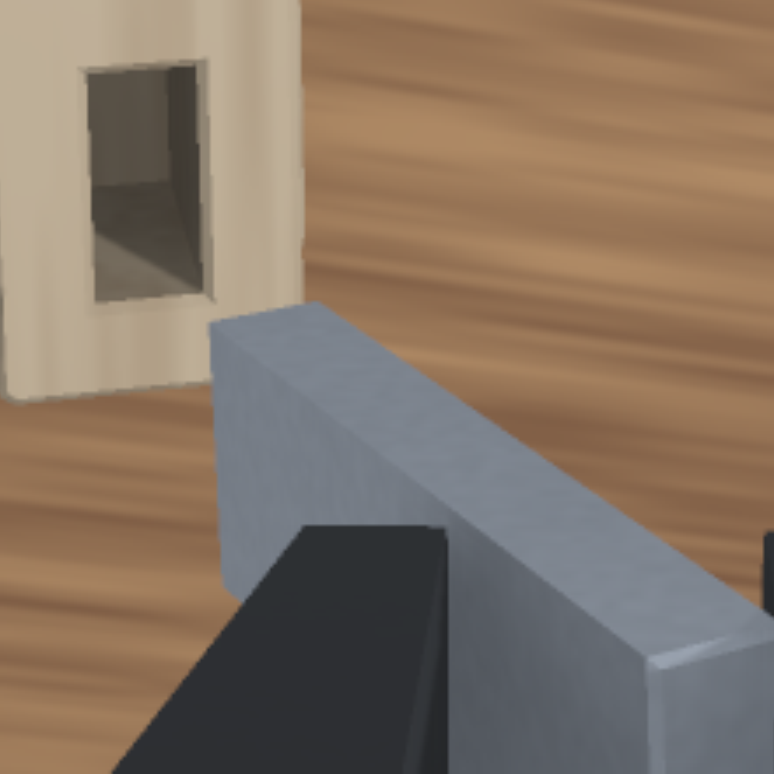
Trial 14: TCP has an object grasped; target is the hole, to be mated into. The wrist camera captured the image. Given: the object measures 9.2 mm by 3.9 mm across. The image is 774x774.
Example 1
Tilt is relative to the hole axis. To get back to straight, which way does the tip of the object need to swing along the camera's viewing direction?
Toward the camera

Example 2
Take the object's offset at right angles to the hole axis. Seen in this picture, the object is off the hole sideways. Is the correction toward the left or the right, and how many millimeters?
Toward the left, 1.6 mm

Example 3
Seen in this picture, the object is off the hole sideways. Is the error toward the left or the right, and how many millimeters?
Toward the right, 1.6 mm

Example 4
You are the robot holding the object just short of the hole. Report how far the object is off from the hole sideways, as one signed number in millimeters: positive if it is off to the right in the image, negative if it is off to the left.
+1.6 mm

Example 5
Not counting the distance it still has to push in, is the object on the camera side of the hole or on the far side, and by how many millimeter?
On the far side, 2.2 mm.

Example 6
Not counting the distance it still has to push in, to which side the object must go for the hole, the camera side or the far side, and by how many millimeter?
To the camera side, 2.2 mm.

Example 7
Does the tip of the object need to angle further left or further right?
Further right

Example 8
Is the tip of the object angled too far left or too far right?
Too far left

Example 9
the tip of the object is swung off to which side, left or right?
left
